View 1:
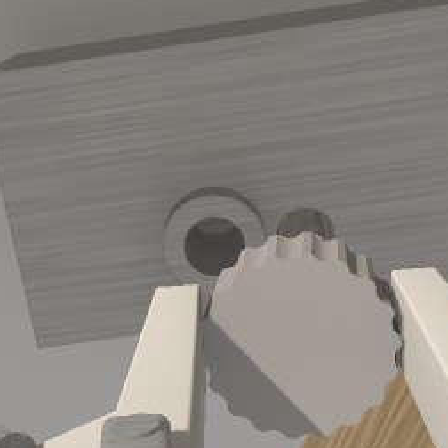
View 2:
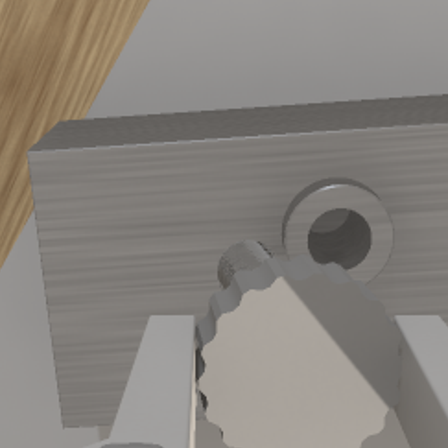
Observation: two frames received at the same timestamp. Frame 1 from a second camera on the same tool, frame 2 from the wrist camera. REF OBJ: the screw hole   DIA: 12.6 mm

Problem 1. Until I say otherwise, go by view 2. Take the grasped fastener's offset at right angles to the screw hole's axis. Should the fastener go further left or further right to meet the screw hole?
right
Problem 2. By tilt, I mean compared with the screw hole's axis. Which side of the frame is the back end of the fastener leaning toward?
Right
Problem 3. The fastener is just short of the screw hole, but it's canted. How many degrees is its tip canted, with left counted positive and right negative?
+5.8°
